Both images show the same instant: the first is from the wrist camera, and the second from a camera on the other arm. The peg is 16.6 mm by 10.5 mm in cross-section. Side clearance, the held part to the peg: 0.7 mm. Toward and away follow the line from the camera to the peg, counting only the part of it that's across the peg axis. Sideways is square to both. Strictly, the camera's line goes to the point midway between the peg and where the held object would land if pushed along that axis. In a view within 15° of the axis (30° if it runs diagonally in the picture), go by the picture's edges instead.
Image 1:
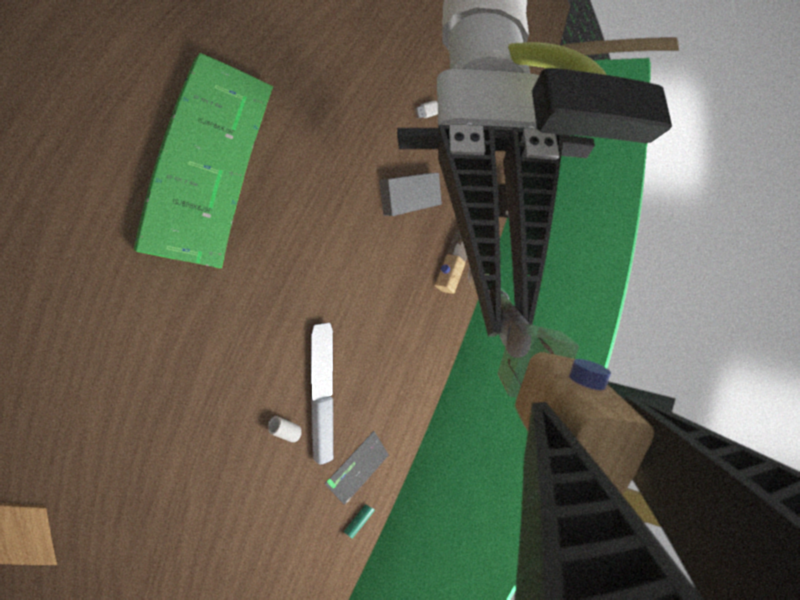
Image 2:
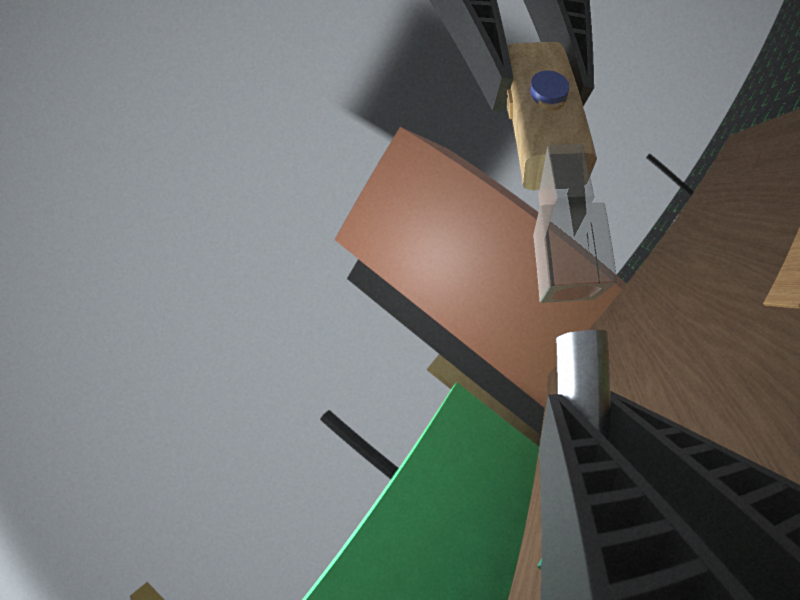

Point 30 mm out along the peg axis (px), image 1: (536, 367)
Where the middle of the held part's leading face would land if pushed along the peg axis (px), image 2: (578, 336)
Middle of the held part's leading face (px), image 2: (575, 293)

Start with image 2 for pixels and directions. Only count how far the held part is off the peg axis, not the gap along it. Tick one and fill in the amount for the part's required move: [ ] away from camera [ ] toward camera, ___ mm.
Toward camera, 1 mm

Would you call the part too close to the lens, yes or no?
No
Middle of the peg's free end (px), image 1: (519, 339)
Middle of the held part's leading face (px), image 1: (524, 352)
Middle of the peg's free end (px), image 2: (581, 335)
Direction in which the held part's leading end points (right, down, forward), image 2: [0.01, 0.98, -0.19]
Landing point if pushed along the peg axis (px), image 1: (518, 343)
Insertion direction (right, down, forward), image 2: [-0.02, 0.97, -0.22]
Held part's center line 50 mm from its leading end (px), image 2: (549, 128)

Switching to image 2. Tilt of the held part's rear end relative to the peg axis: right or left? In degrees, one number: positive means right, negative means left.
0

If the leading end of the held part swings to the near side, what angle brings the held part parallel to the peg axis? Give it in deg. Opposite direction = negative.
+3

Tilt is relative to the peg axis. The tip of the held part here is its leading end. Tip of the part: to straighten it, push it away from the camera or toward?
Toward
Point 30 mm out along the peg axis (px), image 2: (570, 222)

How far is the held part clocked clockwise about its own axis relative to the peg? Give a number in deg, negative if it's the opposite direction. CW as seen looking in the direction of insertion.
+12

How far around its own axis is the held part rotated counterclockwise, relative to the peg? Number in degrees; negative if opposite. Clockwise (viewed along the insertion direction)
-12
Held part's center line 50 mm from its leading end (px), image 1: (567, 409)

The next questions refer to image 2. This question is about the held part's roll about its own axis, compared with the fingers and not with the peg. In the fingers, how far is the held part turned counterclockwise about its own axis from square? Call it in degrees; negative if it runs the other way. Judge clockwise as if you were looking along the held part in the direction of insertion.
-12
